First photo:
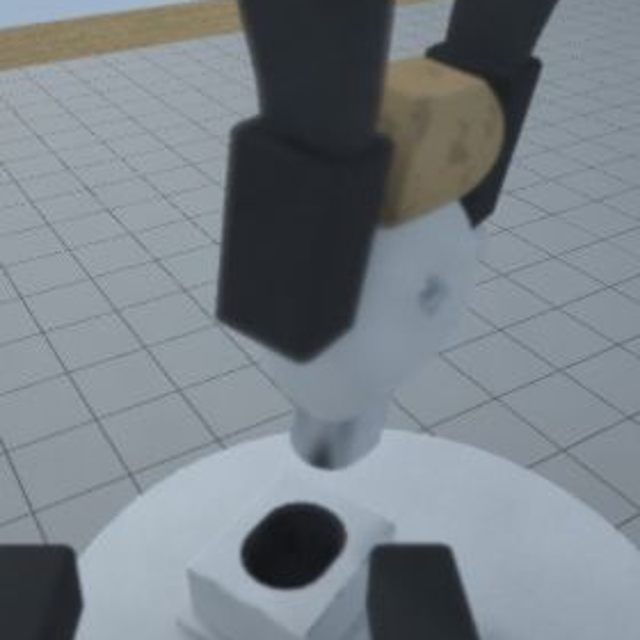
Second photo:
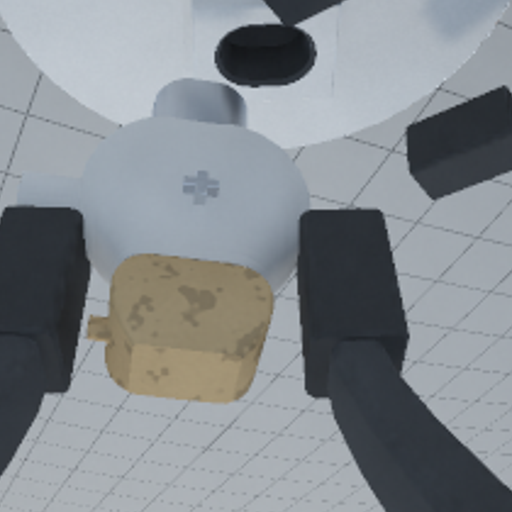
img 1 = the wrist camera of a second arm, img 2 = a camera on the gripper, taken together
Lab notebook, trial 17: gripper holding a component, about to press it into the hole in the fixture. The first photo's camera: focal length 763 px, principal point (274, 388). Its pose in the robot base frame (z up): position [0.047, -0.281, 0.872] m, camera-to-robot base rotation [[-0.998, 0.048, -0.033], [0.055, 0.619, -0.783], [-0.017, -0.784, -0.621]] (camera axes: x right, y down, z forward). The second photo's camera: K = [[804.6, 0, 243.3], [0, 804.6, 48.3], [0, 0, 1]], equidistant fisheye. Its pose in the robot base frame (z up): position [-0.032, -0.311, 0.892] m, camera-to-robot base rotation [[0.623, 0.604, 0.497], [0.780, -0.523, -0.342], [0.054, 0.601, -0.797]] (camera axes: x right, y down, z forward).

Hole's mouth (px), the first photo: (294, 543)
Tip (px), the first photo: (334, 438)
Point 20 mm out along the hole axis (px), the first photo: (293, 446)
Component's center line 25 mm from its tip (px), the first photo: (367, 301)
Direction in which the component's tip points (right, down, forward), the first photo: [-0.12, 0.75, 0.65]
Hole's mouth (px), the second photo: (265, 56)
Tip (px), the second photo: (200, 107)
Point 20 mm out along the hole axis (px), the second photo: (275, 134)
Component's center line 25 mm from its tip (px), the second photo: (193, 208)
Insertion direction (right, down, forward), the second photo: [-0.05, -0.60, 0.80]
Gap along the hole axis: 12.5 mm
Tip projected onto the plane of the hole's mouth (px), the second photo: (199, 60)
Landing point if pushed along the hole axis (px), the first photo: (332, 496)

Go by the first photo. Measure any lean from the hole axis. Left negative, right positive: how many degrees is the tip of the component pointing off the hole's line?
-8°

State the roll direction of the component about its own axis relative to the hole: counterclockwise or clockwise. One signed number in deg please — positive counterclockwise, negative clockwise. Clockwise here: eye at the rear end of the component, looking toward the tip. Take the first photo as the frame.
-9

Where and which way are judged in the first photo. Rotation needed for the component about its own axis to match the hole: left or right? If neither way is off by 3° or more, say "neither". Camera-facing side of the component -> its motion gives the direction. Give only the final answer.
Right

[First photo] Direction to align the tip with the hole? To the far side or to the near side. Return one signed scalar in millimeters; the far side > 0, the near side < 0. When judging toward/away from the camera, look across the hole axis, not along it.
-9.9

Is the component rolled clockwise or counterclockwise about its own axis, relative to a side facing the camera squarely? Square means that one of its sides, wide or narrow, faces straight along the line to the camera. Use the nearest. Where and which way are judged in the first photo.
Clockwise

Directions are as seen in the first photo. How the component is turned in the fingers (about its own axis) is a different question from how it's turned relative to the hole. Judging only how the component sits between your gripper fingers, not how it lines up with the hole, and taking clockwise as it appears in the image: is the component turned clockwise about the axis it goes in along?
Yes

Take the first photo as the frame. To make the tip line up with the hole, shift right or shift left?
Left

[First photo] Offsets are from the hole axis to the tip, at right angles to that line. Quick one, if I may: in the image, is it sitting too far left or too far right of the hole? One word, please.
right
